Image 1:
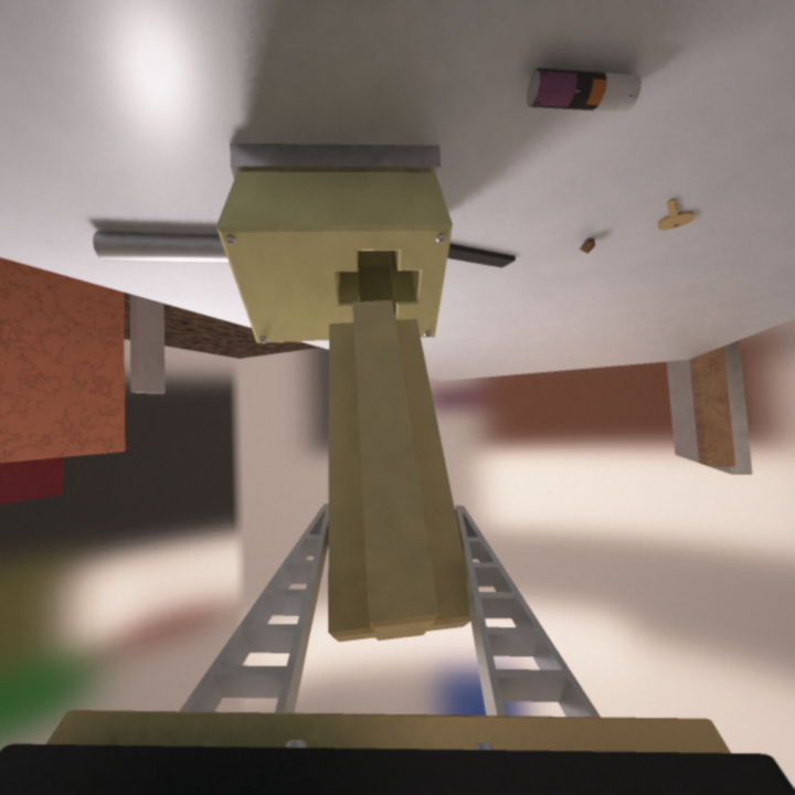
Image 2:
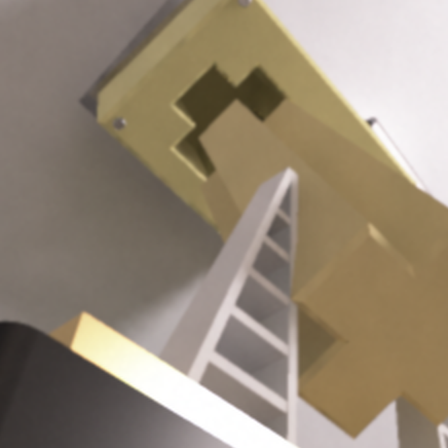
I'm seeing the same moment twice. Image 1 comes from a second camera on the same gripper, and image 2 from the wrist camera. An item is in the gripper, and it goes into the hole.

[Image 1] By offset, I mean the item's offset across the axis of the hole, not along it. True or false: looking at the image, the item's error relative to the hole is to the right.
False

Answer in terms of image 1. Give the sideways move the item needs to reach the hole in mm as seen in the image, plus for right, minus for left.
+4.2 mm

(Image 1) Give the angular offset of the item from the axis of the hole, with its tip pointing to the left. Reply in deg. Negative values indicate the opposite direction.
1.1

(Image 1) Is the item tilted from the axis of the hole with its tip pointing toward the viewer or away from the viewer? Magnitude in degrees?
Toward, 0.8 deg
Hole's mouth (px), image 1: (378, 288)
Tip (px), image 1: (373, 333)
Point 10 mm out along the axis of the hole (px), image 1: (379, 299)
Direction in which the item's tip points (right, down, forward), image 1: [-0.10, -0.80, 0.59]
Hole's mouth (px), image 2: (234, 126)
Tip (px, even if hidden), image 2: (260, 159)
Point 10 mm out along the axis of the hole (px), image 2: (239, 132)
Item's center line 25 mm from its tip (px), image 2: (276, 179)
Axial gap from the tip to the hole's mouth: 36.8 mm
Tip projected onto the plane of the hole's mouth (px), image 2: (241, 135)
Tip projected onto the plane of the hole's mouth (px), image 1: (370, 287)
